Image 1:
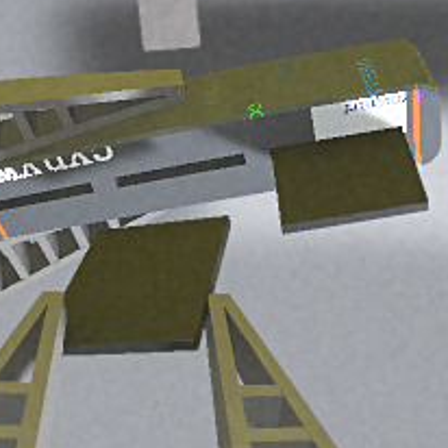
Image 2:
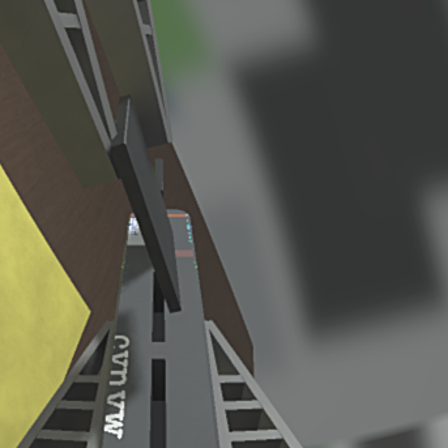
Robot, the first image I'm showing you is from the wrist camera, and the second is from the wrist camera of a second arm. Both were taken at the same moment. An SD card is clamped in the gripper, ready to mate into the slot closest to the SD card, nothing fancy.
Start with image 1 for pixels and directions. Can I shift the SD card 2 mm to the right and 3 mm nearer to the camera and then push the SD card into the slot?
Not yet. Swing the SD card's tail end 11° to the right and 13° further from the camera, pivoting on its leading end. Then make that move, and guide it straight in.
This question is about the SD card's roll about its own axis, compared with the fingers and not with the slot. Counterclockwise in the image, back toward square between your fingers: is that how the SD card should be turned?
No
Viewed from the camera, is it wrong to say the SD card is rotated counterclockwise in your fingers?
No
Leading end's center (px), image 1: (163, 227)
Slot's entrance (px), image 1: (179, 170)
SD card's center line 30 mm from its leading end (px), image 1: (116, 340)
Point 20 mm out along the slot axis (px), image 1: (177, 251)
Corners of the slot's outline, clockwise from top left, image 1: (113, 177), (243, 153), (246, 164), (117, 188)
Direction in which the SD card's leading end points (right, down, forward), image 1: [0.25, -0.54, 0.80]
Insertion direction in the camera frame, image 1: [0.06, -0.73, 0.68]
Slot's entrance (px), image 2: (158, 303)
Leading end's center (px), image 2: (171, 268)
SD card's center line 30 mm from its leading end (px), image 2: (125, 127)
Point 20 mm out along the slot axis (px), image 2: (158, 220)
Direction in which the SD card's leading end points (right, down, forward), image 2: [0.26, 0.72, 0.65]
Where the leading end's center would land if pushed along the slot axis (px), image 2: (170, 312)
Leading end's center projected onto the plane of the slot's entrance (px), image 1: (165, 184)
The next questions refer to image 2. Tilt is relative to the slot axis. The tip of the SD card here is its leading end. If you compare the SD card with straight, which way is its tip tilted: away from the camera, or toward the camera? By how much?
Away from the camera, 8 degrees
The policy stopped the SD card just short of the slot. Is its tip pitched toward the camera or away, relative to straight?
Its tip is pitched away from the camera.
